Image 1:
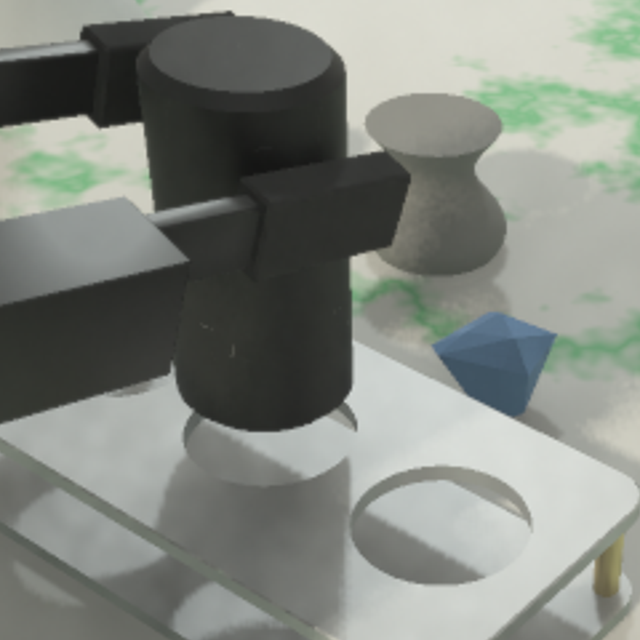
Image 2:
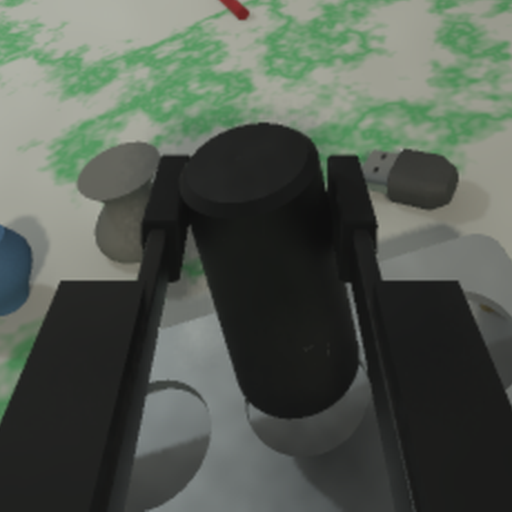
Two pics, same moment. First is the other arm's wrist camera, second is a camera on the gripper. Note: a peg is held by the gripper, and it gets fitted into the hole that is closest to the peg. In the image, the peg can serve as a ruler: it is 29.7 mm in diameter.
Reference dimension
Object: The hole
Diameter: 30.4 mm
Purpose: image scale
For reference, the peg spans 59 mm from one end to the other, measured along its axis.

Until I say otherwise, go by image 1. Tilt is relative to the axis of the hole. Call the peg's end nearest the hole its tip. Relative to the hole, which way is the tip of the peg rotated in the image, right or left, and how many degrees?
Left, 2 degrees
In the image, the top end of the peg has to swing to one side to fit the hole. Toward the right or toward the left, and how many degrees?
Toward the left, 2°
